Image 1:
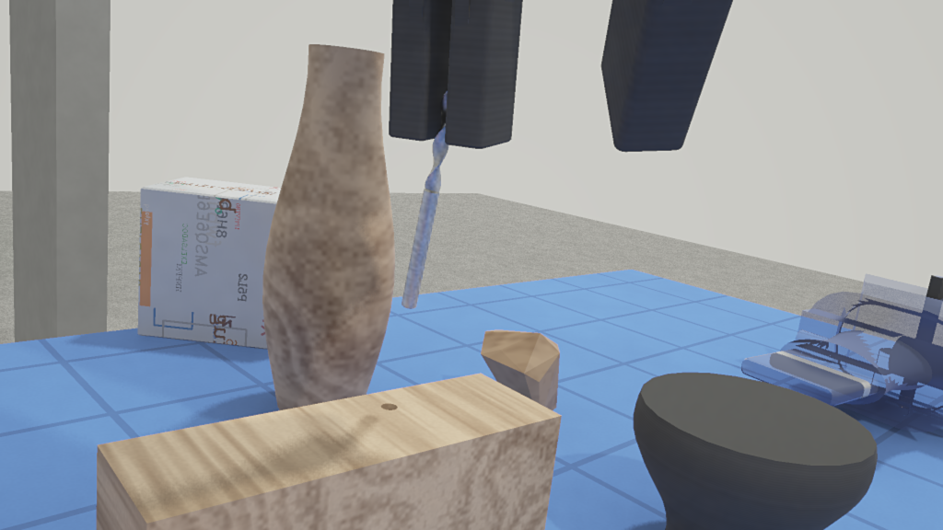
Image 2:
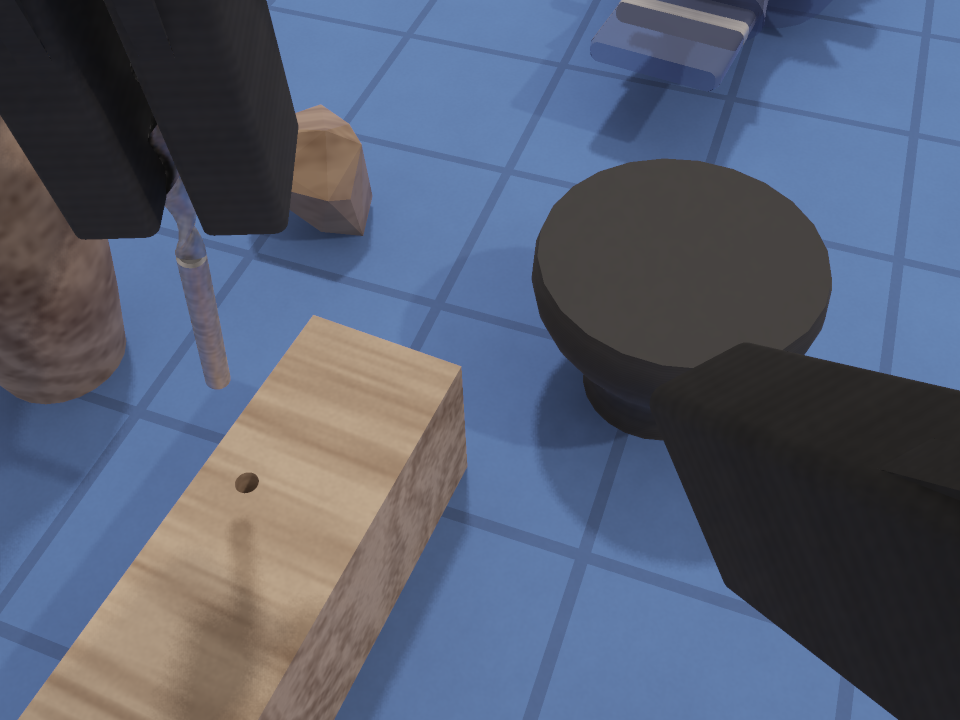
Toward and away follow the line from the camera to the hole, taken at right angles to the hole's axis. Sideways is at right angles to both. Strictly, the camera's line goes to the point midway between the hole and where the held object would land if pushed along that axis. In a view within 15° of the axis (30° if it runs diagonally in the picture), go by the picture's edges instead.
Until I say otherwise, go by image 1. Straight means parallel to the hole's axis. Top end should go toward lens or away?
away

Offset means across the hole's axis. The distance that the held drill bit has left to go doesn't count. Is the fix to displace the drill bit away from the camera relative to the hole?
No

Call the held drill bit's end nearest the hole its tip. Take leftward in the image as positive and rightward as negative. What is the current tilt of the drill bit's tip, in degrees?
5°

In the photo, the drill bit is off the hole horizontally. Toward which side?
The right side
